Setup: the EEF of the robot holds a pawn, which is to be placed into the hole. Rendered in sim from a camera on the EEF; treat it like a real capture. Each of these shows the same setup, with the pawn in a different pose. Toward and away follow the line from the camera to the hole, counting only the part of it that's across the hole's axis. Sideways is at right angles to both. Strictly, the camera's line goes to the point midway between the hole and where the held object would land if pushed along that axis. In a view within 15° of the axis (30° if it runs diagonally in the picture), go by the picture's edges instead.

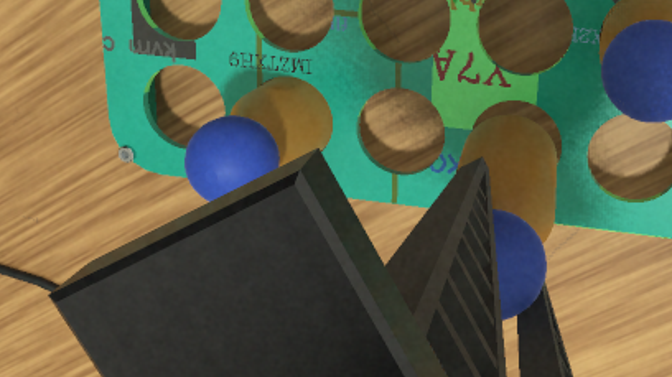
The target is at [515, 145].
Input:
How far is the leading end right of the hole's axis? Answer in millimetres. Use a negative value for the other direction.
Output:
0.0
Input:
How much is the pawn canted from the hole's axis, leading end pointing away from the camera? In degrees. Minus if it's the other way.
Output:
-3
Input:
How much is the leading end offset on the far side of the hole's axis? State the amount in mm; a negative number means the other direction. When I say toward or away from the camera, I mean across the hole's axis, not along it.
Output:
0.0
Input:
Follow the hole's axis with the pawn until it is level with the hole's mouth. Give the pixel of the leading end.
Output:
[515, 145]
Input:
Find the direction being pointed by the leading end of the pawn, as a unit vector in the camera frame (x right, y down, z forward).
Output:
[0.10, -0.36, 0.93]

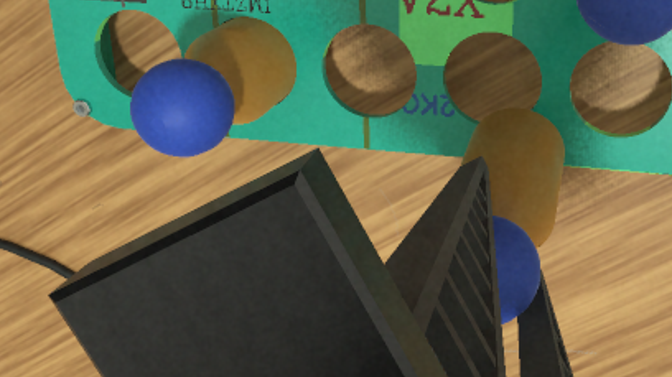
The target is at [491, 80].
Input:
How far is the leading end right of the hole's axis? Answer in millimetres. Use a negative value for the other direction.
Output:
12.1
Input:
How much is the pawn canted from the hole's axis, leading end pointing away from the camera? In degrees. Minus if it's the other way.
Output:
-5
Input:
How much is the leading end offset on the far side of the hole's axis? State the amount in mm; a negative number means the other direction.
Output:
13.9
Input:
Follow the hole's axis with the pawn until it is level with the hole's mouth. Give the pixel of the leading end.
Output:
[517, 148]
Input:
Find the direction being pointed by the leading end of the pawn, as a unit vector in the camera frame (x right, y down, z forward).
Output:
[0.15, -0.43, 0.89]
